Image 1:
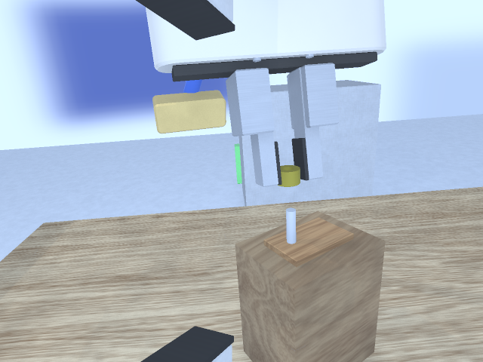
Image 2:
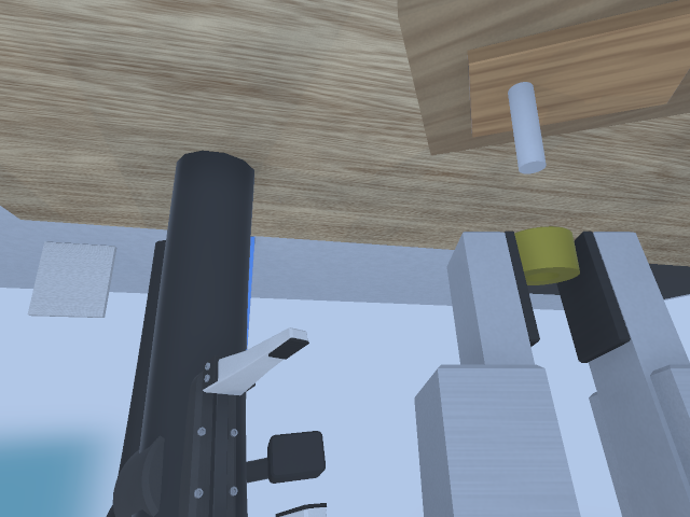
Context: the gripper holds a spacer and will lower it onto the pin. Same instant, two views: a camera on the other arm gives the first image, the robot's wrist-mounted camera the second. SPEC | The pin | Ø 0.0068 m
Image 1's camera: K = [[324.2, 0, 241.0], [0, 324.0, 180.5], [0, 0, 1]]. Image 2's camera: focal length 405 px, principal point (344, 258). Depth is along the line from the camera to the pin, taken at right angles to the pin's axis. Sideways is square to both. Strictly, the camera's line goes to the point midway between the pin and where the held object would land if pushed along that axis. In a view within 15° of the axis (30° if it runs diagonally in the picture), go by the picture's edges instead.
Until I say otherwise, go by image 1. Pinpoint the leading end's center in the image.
(287, 183)
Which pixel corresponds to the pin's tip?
(290, 209)
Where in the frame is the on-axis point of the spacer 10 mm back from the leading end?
(287, 168)
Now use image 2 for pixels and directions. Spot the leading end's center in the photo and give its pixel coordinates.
(535, 238)
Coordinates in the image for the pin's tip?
(532, 167)
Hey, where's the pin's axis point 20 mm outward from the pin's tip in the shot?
(542, 236)
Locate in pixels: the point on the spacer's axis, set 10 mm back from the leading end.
(542, 276)
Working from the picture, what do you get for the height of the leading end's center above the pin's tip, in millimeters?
20
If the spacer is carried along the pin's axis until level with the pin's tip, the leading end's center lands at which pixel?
(525, 167)
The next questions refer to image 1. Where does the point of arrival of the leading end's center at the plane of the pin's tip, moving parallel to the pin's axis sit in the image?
(288, 210)
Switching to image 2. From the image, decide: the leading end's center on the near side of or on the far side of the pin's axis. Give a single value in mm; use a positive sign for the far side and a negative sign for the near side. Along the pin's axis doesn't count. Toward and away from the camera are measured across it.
-1
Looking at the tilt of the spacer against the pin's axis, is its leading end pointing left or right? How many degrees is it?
1° left
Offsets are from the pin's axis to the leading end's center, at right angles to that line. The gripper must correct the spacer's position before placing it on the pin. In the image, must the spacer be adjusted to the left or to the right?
To the right
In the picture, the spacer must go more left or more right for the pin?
More right
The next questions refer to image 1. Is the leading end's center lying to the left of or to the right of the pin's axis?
left
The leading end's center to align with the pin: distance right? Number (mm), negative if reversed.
+2
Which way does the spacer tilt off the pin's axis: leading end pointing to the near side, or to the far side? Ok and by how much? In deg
2° to the near side
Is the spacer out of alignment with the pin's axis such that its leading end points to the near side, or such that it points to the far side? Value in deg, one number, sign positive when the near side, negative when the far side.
+2
